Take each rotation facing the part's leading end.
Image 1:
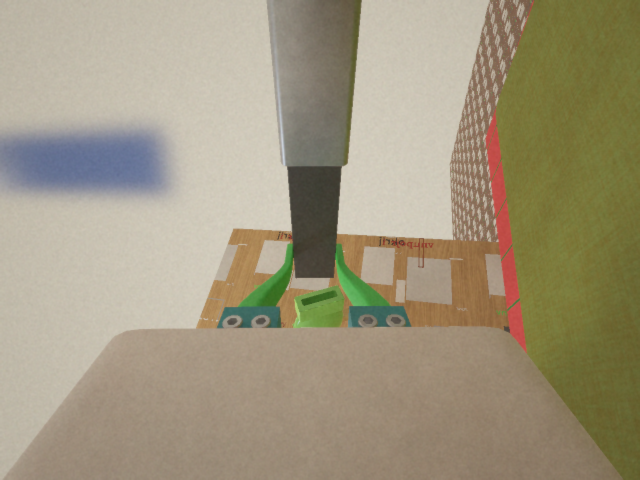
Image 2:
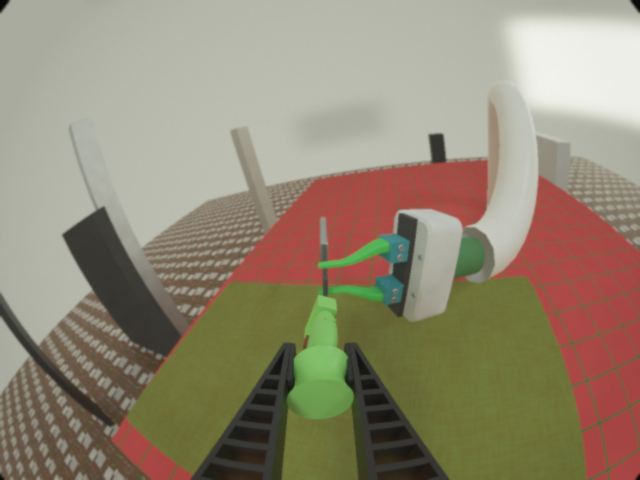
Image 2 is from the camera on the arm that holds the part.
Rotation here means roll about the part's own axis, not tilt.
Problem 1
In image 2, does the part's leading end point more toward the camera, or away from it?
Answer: away
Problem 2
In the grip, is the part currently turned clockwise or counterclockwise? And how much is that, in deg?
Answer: counterclockwise, 18°
